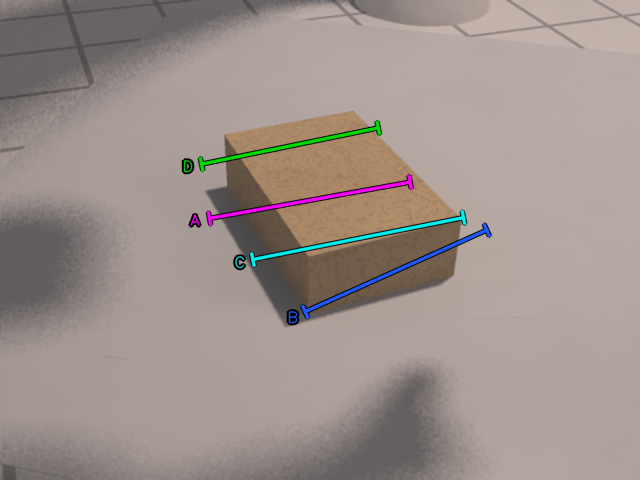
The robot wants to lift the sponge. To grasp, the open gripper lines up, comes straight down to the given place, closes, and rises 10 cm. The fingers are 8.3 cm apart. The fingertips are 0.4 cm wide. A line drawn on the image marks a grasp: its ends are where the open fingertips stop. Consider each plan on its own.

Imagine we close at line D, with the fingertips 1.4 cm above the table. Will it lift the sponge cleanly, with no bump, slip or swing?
Yes

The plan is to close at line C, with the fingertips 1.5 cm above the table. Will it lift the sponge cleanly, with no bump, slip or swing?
Yes

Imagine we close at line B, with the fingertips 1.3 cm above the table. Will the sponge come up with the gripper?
No
